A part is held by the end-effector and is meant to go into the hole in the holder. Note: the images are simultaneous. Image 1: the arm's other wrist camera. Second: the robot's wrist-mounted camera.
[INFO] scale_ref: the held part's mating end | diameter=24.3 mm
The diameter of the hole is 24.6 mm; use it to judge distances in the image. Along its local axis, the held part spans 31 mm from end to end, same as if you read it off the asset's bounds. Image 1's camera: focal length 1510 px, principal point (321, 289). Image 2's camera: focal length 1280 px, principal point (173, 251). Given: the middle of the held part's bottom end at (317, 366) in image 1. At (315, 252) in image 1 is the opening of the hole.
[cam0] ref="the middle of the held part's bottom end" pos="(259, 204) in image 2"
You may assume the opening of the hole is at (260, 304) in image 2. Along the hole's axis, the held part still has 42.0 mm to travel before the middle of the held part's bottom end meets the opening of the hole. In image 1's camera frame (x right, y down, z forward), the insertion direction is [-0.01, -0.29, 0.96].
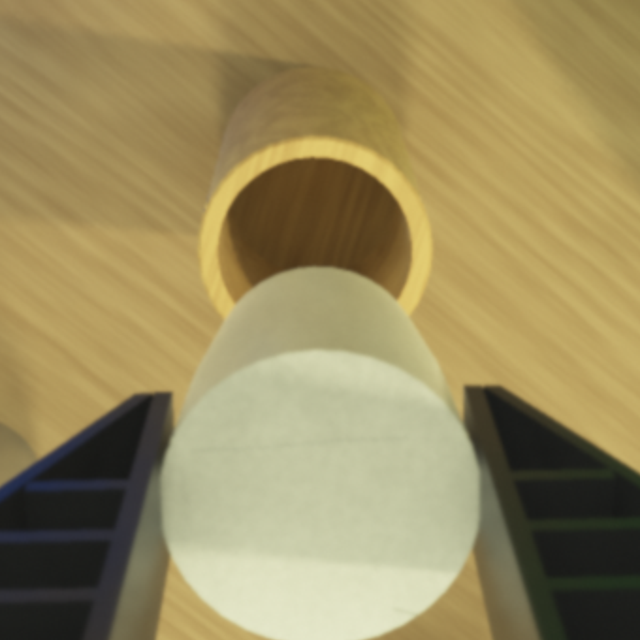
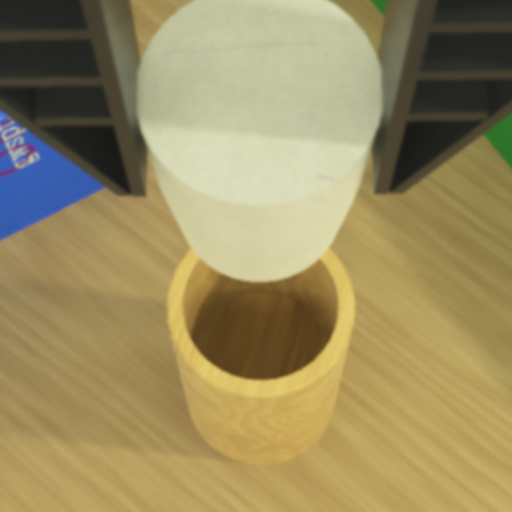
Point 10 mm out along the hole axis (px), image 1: (315, 274)
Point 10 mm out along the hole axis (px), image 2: (260, 284)
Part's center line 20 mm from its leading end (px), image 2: (259, 137)
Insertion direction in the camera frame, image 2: [0.07, 0.34, 0.94]
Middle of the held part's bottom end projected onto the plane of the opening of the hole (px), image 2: (260, 304)
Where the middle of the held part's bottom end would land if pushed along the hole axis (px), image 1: (315, 252)
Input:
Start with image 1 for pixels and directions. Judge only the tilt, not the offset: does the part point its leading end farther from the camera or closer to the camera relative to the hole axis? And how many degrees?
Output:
0°
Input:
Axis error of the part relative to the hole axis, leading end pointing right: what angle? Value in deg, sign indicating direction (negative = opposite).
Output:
0
